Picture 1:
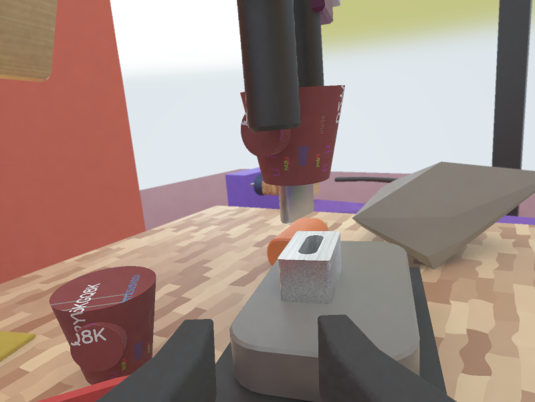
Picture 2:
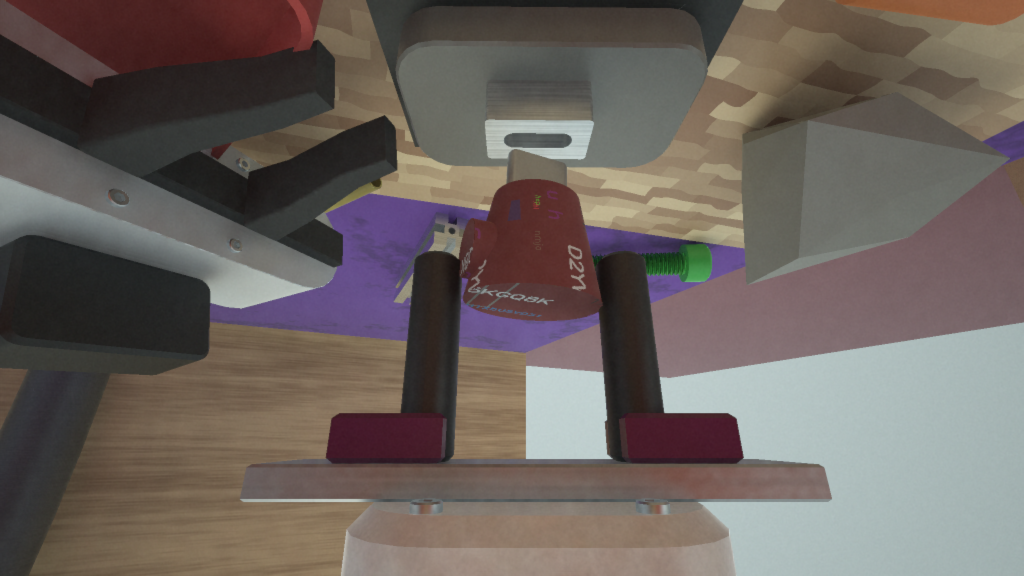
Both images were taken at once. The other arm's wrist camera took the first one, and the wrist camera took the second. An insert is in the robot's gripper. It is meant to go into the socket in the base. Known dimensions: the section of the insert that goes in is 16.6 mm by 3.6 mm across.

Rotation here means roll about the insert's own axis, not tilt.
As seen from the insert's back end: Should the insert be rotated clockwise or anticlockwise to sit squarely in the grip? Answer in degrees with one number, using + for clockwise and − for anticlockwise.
-21.1

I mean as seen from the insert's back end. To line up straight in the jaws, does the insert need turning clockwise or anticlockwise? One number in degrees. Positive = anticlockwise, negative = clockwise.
21.1
